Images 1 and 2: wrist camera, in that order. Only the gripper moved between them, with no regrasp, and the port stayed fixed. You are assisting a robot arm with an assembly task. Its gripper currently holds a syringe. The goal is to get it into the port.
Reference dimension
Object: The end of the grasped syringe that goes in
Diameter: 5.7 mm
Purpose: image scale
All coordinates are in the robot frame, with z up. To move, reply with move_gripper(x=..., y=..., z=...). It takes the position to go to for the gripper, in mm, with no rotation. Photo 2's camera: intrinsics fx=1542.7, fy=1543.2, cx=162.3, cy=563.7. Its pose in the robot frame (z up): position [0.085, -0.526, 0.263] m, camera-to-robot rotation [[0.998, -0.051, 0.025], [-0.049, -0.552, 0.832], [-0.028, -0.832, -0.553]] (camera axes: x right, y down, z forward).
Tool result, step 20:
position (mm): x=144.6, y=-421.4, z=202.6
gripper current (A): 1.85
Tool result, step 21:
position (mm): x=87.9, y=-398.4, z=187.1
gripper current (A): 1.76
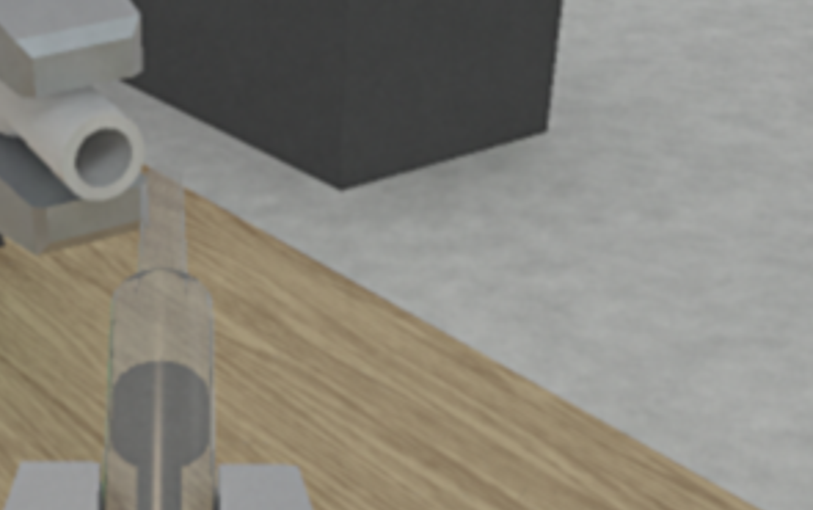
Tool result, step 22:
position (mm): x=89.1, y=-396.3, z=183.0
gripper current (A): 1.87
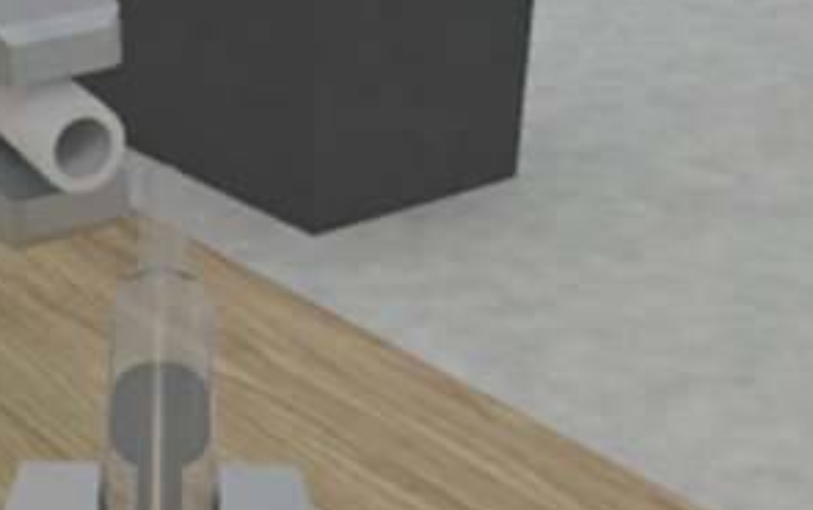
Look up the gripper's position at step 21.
x=87.9, y=-398.4, z=187.1
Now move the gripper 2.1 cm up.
move_gripper(x=89.1, y=-396.3, z=204.0)
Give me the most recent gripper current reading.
1.87 A
